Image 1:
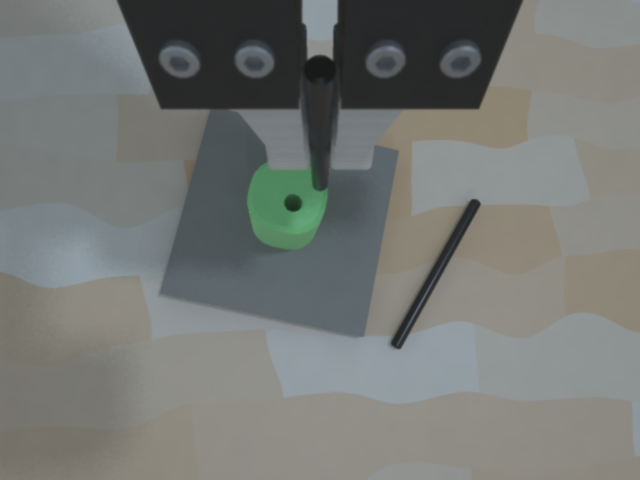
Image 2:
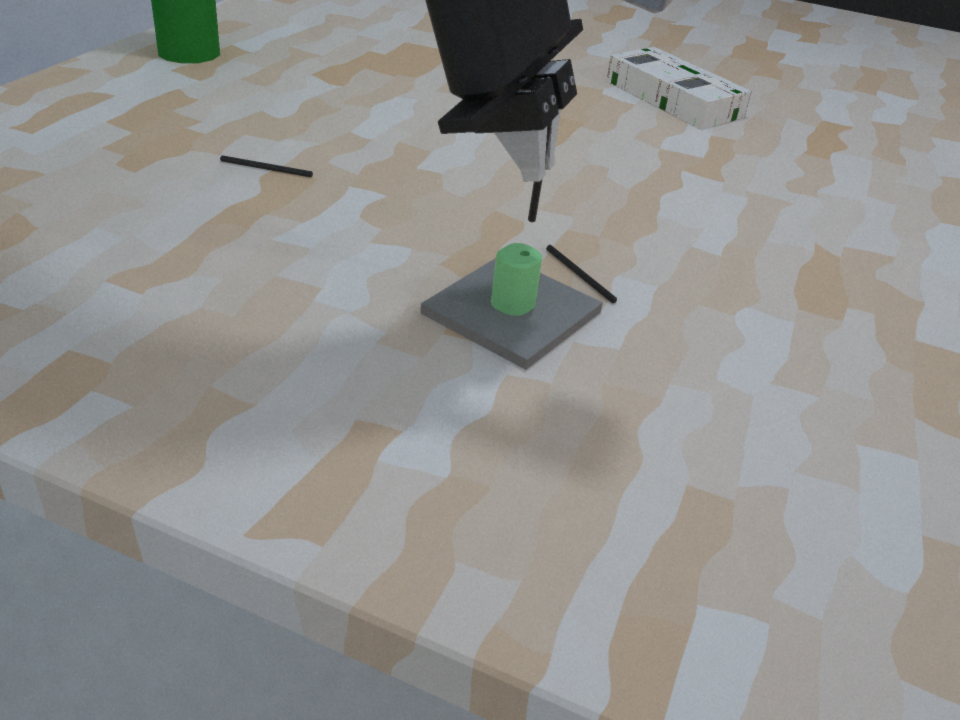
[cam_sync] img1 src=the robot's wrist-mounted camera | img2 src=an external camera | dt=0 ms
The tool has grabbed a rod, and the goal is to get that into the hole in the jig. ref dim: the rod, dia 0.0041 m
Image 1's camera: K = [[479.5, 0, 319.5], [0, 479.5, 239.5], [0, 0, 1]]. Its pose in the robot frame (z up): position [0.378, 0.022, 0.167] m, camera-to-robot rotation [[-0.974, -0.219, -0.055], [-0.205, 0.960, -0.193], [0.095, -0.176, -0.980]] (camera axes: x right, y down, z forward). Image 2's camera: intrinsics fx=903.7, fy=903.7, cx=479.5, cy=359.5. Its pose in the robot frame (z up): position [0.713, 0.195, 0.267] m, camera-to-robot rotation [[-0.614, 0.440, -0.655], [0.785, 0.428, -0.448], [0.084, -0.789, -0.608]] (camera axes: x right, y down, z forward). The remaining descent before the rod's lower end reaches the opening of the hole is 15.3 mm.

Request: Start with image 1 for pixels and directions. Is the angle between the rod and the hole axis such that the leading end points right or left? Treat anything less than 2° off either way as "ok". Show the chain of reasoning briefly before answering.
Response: Leading end at (320, 184)
50 mm back along its center line: (320, 104)
If it were straight, that would be at (351, 86)
The difference has a component of 26.6 px left
At about 6.72 px/mm, that's 26.6 / 6.72 = 4.0 mm
Its top leans asin(4.0 / 50) = 5° that way, so its leading end points right
=> Right

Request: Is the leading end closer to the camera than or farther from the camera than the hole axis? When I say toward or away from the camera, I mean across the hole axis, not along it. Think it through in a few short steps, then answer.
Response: Image 1: leading end at (320, 184), hole at (293, 202)
Image 2: leading end at (531, 220), hole at (524, 253)
Let g be the gap along the axis, d the offset away from image 1's camera, and s the offset to the right in image 1
s ≈ 5.7 mm
In image 1 it looks 5.7 mm out along the axis: 0.26 g + 0.96 d - 0.08 s = 5.7
In image 2 it looks 16.2 mm out along the axis: 0.86 g + 0.28 d + 0.42 s = 16.2
Solving: g = 15.3 mm, d = 2.3 mm
=> Farther

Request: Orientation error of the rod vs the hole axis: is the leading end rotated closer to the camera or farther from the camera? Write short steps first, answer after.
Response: Leading end at (320, 184)
50 mm back along its center line: (320, 104)
If it were straight, that would be at (351, 86)
The difference has a component of 24.5 px closer to the camera
At about 6.2 px/mm, that's 24.5 / 6.2 = 4.0 mm
Its top leans asin(4.0 / 50) = 5° that way, so its leading end points farther from the camera
=> Farther

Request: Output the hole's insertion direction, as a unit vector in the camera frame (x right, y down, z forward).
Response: [-0.09, 0.18, 0.98]

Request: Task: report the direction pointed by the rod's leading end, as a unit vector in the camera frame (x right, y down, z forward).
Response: [0.00, 0.12, 0.99]

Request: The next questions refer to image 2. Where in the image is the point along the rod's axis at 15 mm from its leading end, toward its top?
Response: (535, 195)

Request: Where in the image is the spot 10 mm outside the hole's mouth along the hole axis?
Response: (527, 235)

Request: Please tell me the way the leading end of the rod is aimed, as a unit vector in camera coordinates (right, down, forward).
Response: [-0.09, 0.72, 0.69]

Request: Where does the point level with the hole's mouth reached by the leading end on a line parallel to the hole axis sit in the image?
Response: (527, 247)

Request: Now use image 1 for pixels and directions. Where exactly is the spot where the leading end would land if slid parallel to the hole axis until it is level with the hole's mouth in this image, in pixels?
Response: (314, 199)
